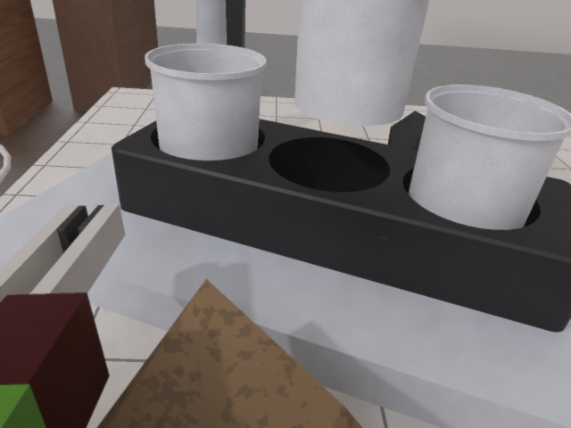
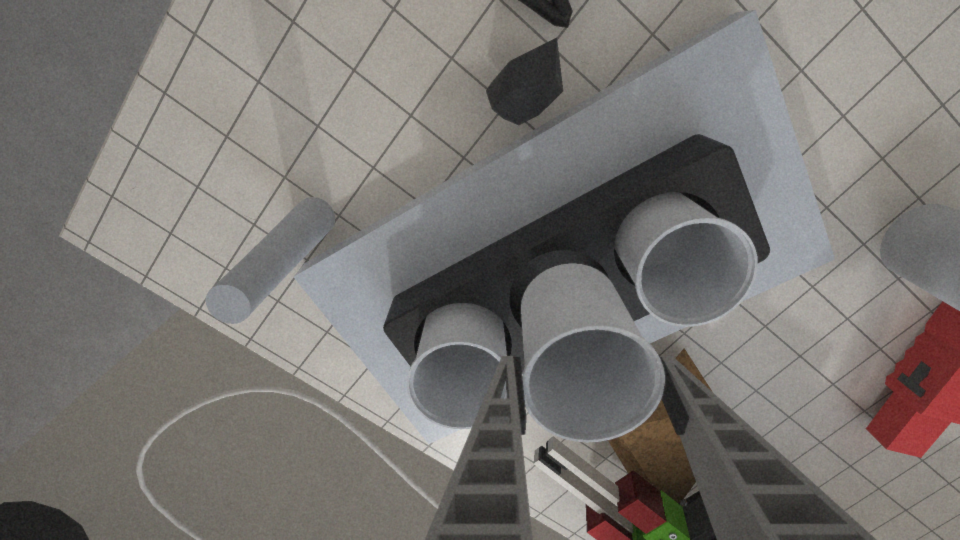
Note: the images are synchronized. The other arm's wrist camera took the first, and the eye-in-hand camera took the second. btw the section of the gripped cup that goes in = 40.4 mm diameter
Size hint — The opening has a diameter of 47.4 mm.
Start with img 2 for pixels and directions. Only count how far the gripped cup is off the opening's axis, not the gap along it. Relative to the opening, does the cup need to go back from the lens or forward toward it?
Back from the lens, 6 mm.

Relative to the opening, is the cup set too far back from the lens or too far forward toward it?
Too far forward toward the lens, 6 mm.
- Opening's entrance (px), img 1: [329, 161]
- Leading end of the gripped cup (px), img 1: [348, 106]
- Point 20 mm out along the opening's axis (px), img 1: [335, 112]
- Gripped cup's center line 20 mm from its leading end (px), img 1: [356, 50]
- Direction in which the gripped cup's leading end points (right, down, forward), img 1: [-0.06, 0.84, 0.53]
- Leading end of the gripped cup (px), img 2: [569, 307]
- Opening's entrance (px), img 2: [560, 297]
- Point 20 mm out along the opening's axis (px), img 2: [567, 319]
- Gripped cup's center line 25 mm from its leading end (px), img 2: [578, 339]
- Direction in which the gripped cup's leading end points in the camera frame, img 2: [0.02, -0.41, 0.91]
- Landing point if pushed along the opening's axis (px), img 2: [561, 285]
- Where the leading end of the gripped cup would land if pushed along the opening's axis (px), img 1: [340, 158]
